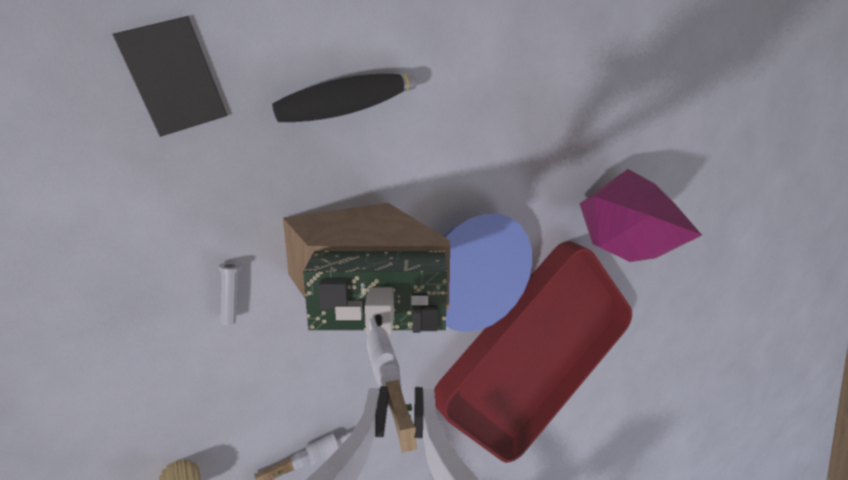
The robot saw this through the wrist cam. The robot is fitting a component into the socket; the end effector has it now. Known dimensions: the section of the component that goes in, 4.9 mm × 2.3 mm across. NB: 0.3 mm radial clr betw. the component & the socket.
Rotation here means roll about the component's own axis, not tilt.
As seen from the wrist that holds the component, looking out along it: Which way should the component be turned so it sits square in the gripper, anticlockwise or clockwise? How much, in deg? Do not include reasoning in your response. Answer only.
5 deg clockwise
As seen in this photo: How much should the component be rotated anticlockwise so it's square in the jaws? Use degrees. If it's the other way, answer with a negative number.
-5
